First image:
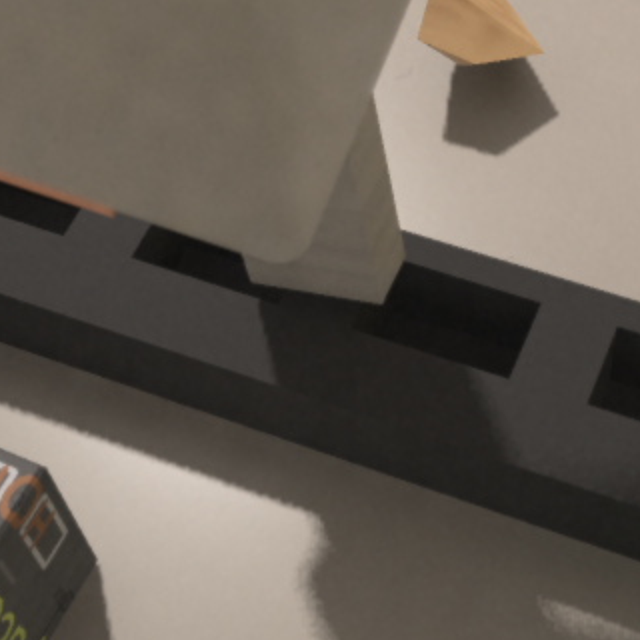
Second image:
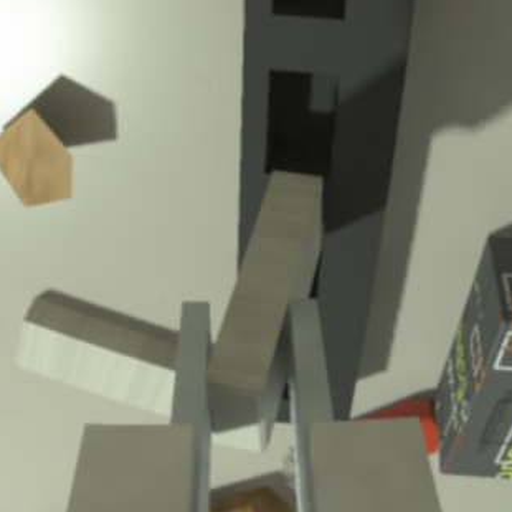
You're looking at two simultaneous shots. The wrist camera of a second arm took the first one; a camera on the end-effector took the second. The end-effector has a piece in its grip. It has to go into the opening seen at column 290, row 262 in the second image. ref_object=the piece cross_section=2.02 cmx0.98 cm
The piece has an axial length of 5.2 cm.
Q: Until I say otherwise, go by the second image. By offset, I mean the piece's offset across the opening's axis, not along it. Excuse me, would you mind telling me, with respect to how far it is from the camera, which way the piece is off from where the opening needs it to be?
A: Too near the camera
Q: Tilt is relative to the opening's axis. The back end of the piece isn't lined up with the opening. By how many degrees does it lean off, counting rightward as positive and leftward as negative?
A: -7°
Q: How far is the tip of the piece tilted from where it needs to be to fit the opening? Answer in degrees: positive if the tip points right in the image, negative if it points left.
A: +7°
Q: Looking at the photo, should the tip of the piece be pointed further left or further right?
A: It should be pointed further left.
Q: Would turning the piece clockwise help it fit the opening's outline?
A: Yes.
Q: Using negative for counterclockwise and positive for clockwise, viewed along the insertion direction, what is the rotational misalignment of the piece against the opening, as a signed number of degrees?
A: -3°
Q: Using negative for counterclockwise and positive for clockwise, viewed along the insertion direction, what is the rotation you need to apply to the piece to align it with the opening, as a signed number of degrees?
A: +3°
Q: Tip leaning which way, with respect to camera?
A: Toward the camera.
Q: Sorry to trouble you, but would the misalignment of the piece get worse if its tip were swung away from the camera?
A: No
